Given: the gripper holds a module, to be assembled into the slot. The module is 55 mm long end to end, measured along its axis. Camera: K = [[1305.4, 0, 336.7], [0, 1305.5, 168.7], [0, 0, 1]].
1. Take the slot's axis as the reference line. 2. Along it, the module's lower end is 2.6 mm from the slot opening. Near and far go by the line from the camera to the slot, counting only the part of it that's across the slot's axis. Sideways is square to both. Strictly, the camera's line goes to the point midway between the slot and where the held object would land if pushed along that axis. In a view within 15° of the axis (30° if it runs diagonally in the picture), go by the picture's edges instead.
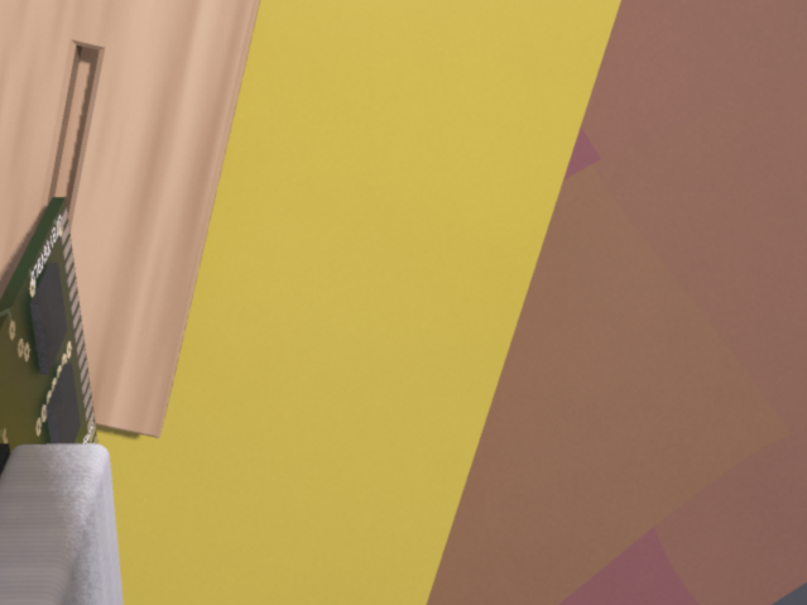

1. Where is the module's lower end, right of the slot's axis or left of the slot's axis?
Right
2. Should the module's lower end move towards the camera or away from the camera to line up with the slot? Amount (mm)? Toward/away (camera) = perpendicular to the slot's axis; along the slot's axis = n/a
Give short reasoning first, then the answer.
Leading end at (78, 336), slot at (57, 206)
Gap along the axis ≈ 2.6 mm
Pushed straight in, it lands at (82, 326)
Its miss has a component of 99.7 px away from the camera
Scale that way ≈ 7.1 px/mm
Offset = 99.7 / 7.1 = 14.0 mm
Final answer: Towards, 14.0 mm
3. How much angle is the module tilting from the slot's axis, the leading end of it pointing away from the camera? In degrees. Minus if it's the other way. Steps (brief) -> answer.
If it were straight, the module would be seen about 29° from end-on
It's seen about 36° from end-on
Its back end leans 36 - 29 = 7° away from the camera, so its leading end points towards the camera
Final answer: -7
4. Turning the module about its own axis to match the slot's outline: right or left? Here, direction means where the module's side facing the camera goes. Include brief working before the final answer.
Across its leading end, its midline runs from (71, 336) to (84, 336)
Matched to the slot, that would run from (72, 334) to (84, 337)
So it's rolled about 15° left
Final answer: Right
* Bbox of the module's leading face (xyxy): [52, 197, 100, 460]
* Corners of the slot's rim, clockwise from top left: (75, 46), (98, 51), (41, 352), (20, 348)
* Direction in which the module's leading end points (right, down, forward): [0.04, -0.45, 0.89]
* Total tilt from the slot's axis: 7°
